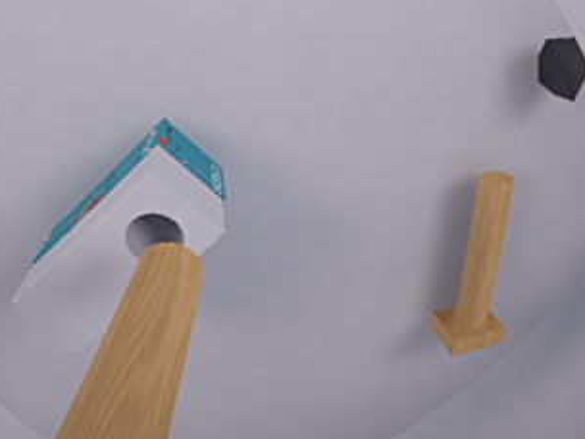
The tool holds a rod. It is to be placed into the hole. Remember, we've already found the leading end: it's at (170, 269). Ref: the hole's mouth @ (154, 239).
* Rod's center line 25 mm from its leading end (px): (151, 326)
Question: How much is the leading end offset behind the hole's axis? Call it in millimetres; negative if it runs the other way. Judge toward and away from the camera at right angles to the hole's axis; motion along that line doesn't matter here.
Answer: -5
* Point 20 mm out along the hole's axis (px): (148, 272)
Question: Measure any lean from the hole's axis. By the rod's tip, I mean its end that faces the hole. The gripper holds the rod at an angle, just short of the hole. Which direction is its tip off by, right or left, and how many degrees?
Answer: Right, 6.0 degrees
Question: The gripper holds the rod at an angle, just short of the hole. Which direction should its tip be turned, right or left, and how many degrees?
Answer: Left, 6.0 degrees
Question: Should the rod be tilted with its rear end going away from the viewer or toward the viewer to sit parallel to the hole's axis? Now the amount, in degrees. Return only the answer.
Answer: 1.7° toward
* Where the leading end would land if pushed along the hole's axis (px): (175, 229)
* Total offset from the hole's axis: 7 mm
